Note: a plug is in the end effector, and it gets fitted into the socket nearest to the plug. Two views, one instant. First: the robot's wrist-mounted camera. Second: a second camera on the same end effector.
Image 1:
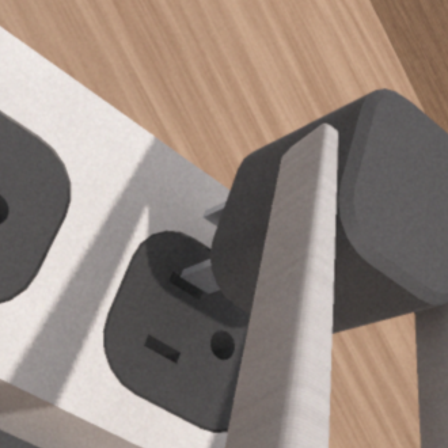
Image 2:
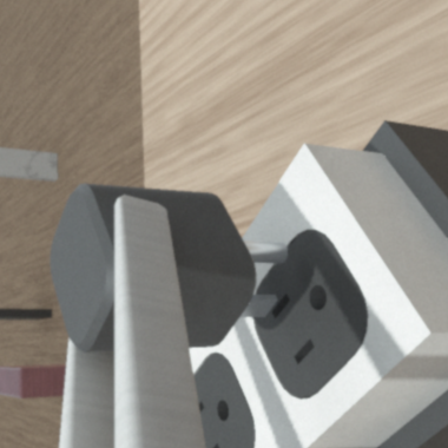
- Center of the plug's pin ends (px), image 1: (227, 265)
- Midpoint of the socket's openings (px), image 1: (197, 330)
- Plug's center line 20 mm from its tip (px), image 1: (298, 238)
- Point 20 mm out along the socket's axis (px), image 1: (268, 306)
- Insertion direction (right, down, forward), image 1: [-0.71, 0.29, 0.64]
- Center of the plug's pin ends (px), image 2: (270, 270)
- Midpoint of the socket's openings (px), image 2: (303, 314)
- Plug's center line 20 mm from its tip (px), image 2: (195, 269)
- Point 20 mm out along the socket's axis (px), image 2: (227, 314)
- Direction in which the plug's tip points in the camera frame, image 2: [0.91, 0.02, 0.42]
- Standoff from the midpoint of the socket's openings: 2.7 mm
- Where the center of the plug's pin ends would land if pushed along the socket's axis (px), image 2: (279, 270)
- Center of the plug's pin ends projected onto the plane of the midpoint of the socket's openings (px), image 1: (218, 269)

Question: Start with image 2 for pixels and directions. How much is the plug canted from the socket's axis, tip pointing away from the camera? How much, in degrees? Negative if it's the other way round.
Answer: 0

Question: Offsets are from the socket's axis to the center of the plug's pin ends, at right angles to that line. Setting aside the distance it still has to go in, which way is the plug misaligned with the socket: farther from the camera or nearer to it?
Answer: Farther

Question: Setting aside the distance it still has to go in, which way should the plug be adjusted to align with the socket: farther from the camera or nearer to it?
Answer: Nearer

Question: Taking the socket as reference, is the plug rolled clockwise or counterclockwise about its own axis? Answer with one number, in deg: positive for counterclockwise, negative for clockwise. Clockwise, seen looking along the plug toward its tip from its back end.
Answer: +1

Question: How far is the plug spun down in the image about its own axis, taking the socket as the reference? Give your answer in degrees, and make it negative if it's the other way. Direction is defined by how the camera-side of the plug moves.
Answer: -1

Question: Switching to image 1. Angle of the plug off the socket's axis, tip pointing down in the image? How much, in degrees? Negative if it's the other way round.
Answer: 0
